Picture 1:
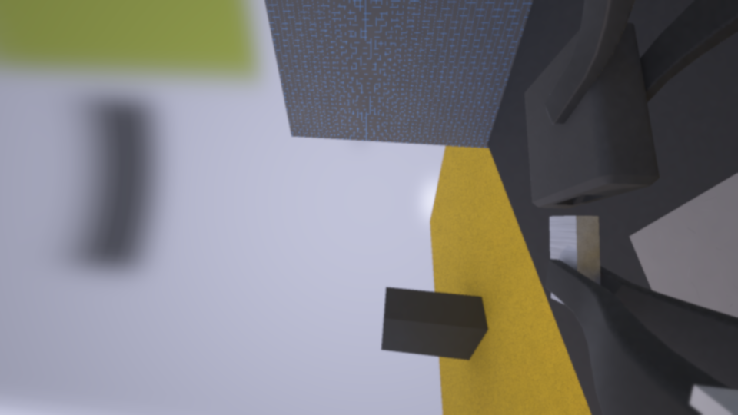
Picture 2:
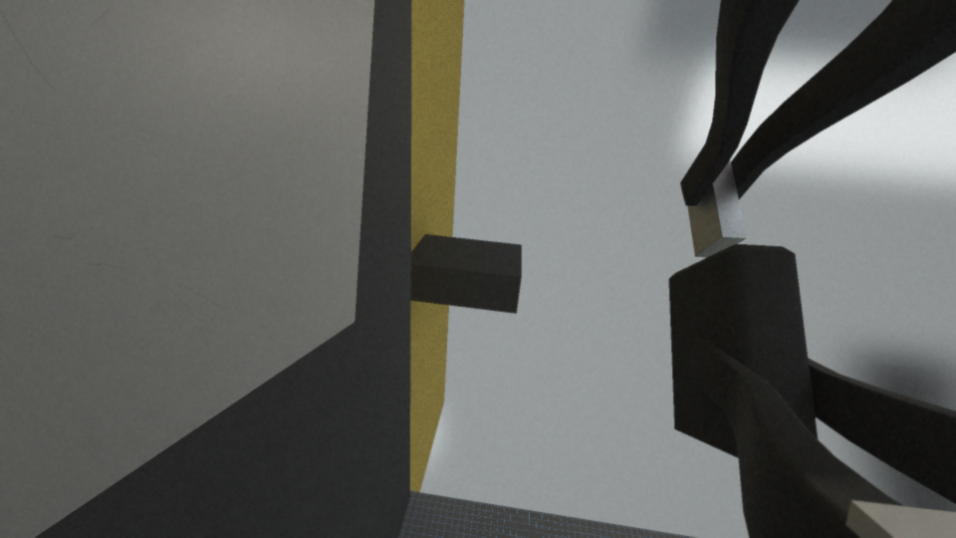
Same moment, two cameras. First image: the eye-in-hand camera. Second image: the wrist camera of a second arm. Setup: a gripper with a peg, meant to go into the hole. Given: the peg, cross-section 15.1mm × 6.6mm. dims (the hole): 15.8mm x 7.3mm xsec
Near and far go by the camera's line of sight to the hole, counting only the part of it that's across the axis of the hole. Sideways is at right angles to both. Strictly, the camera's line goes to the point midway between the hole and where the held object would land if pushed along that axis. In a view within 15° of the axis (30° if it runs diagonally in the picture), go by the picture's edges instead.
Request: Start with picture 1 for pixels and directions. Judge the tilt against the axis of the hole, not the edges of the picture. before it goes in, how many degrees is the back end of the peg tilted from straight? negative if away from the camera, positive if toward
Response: -7.0°

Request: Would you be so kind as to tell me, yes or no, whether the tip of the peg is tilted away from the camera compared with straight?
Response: No
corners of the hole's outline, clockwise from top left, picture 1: [552, 204], [583, 194], [607, 195], [573, 205]
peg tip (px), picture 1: [572, 216]
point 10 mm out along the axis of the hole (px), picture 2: [712, 232]
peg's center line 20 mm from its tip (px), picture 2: [709, 191]
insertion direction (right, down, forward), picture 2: [-0.08, 0.97, -0.24]
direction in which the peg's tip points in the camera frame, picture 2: [-0.08, 0.93, -0.37]

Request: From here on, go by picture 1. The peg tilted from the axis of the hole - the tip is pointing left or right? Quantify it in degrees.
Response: right, 3.5°
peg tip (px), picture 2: [719, 248]
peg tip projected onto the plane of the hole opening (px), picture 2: [720, 265]
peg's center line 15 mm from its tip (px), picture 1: [573, 261]
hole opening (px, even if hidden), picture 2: [714, 264]

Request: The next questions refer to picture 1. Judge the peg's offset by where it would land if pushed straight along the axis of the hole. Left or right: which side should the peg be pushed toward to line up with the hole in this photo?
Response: right

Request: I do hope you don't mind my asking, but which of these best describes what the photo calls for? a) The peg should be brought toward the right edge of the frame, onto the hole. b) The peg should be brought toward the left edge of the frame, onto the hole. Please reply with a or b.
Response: a
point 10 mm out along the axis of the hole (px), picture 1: [580, 229]
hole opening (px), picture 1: [577, 200]
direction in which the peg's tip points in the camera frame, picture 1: [0.03, -1.00, 0.07]
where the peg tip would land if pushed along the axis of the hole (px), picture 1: [570, 200]
